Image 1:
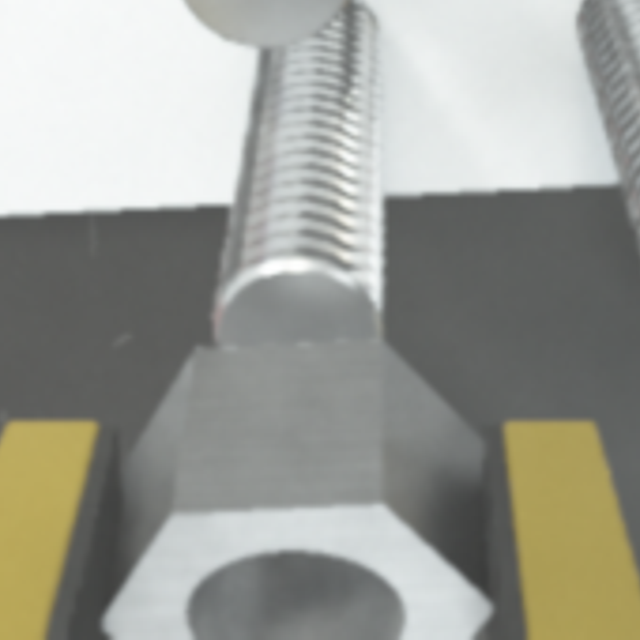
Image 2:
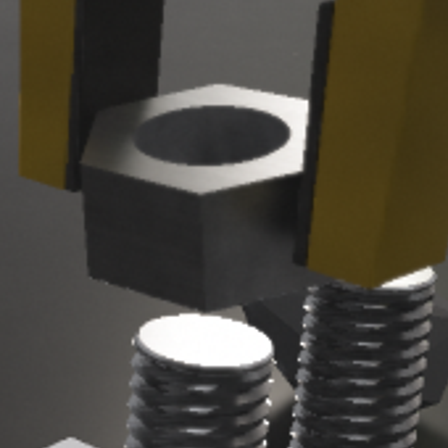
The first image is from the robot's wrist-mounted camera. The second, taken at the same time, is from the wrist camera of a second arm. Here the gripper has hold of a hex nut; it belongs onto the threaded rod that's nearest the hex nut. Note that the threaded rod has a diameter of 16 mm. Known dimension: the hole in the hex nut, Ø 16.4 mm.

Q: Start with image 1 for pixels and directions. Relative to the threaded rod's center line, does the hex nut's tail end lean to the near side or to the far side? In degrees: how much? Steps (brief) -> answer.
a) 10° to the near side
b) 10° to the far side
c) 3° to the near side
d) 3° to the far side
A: Leading end at [305, 445]
10 mm back along its center line: [298, 567]
If it were straight, that would be at [298, 551]
The difference has a component of 18.2 px to the far side
At about 10.18 px/mm, that's 18.2 / 10.18 = 1.8 mm
Its tail end leans asin(1.8 / 10) = 10° that way, so its leading end points to the near side
=> b
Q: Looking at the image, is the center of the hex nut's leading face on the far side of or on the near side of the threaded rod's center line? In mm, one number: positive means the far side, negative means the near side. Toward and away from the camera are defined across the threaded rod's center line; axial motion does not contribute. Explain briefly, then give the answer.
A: Image 1: leading end at [305, 445], threaded rod at [297, 335]
Image 2: leading end at [214, 249], threaded rod at [204, 339]
Let g be the gap along the axis, d the offset away from image 1's camera, and s the offset to the right in image 1
s ≈ 1.3 mm
In image 1 it looks 8.3 mm out along the axis: 0.66 g + 0.75 d - 0.01 s = 8.3
In image 2 it looks 9.9 mm out along the axis: 0.93 g - 0.28 d - 0.24 s = 9.9
Solving: g = 11.3 mm, d = 1.1 mm
=> 1.1
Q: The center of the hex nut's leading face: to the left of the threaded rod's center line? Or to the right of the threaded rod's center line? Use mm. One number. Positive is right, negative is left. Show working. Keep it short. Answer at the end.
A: Leading end at [305, 445], threaded rod at [297, 335]
Gap along the axis ≈ 11.4 mm
Pushed straight on, it lands at [311, 346]
Its miss has a component of 14.4 px right
Scale that way ≈ 10.94 px/mm
Offset = 14.4 / 10.94 = 1.3 mm
=> 1.3
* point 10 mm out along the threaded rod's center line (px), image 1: [291, 421]
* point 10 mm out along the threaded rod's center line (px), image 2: [211, 255]
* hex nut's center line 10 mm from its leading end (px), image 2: [211, 165]
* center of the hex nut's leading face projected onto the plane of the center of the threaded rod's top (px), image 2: [206, 345]
